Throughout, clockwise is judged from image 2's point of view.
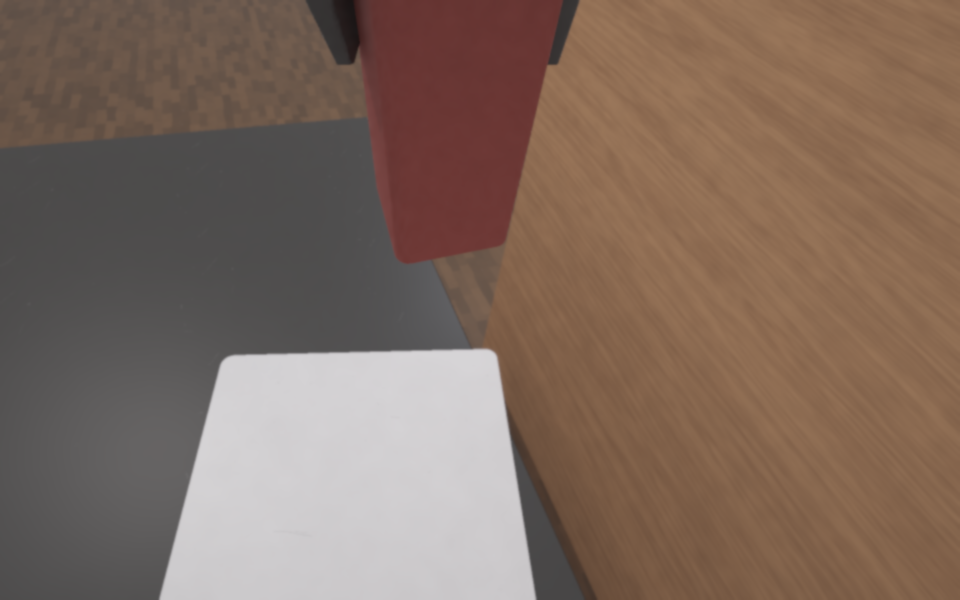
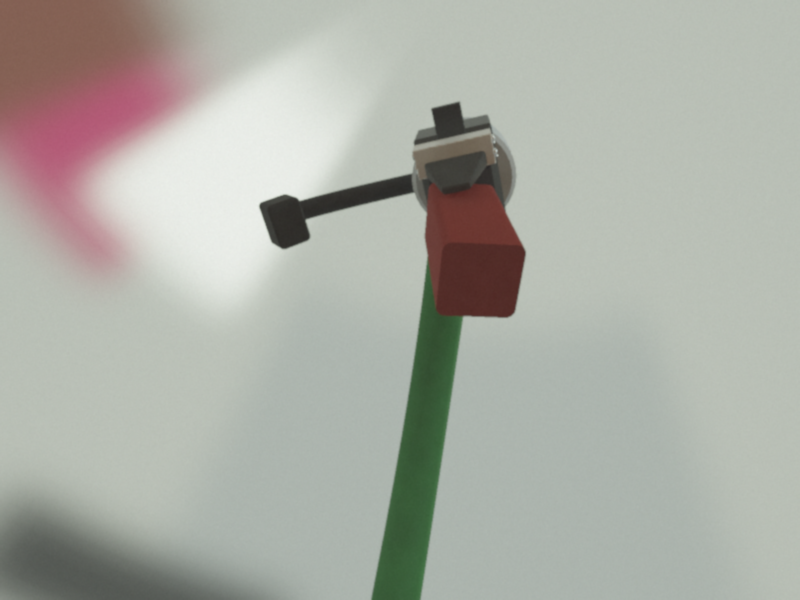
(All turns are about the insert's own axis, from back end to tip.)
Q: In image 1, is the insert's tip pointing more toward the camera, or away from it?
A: away
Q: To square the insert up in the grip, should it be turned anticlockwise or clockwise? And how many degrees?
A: anticlockwise, 17°
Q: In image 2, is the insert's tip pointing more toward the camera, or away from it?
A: toward
